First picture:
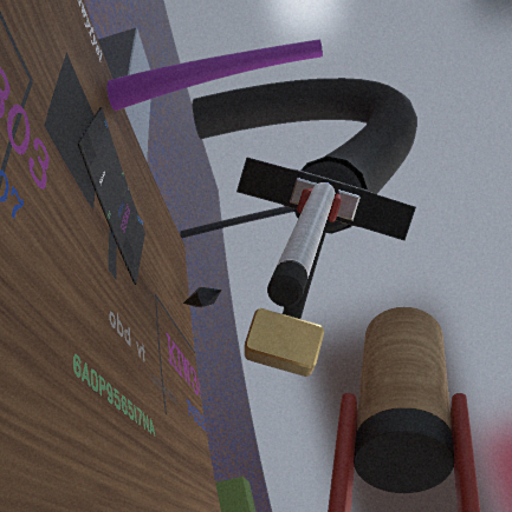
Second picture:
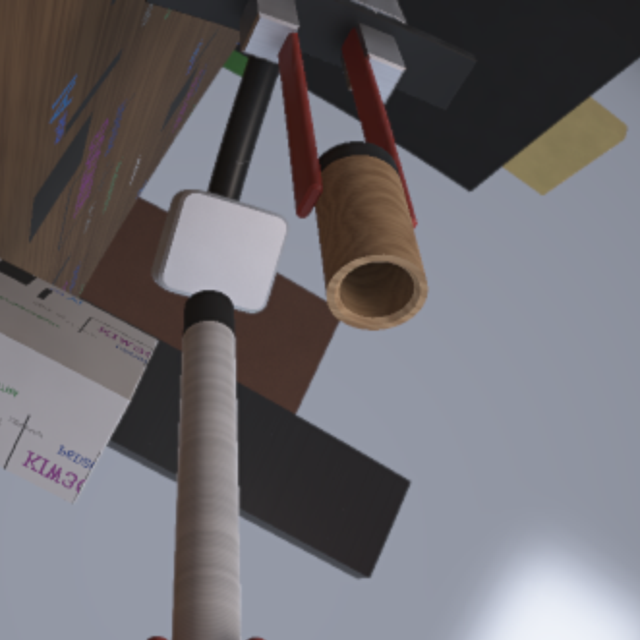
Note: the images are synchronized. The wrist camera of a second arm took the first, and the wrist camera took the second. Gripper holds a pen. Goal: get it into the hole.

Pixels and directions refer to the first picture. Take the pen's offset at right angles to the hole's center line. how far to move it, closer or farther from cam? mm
farther, 5.6 mm

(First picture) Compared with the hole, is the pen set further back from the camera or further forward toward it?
Further forward

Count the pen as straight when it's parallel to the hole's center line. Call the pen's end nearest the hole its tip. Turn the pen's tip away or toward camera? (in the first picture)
away

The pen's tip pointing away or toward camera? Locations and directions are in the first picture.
toward
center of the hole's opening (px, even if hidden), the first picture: (404, 339)
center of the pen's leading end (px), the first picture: (284, 293)
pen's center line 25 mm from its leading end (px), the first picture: (298, 256)
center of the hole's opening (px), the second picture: (377, 294)
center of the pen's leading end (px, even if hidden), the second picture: (209, 306)
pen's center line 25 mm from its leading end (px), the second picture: (208, 388)
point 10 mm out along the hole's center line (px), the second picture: (383, 326)
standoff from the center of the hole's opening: 0.0049 m
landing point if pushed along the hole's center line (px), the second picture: (209, 290)
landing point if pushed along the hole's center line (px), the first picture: (280, 302)

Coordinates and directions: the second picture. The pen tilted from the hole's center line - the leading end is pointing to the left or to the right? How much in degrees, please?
1 degree left
